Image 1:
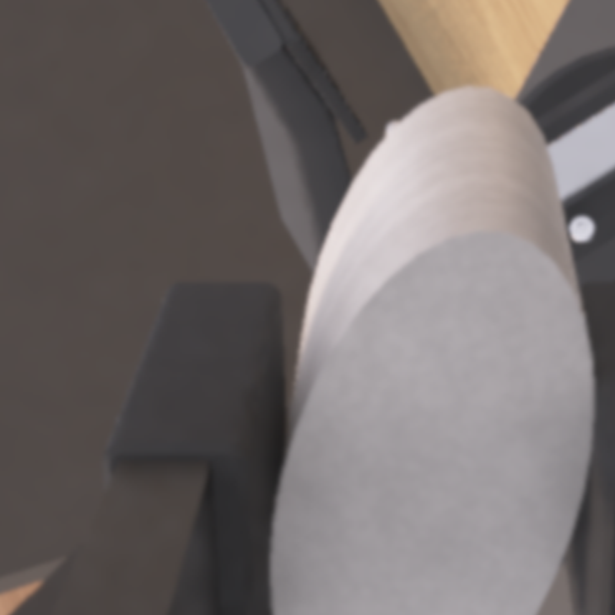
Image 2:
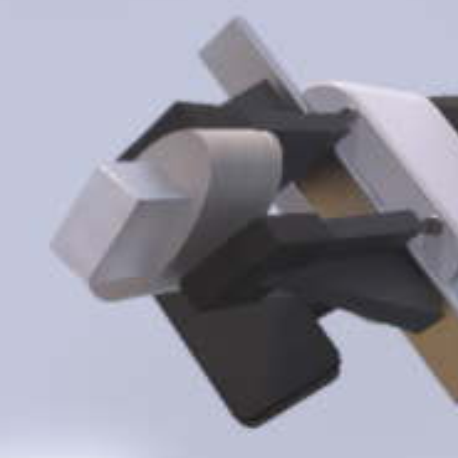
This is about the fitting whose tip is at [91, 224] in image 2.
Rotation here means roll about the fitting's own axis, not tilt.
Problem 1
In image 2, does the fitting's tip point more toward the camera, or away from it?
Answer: toward

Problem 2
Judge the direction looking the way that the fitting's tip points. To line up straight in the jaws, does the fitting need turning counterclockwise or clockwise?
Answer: counterclockwise

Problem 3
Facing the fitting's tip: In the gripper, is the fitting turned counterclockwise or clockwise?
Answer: counterclockwise

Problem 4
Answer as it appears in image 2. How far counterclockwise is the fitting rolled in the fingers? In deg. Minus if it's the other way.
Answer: 13.8

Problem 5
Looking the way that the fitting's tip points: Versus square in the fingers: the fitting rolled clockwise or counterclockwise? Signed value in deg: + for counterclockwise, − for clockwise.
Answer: -13.8
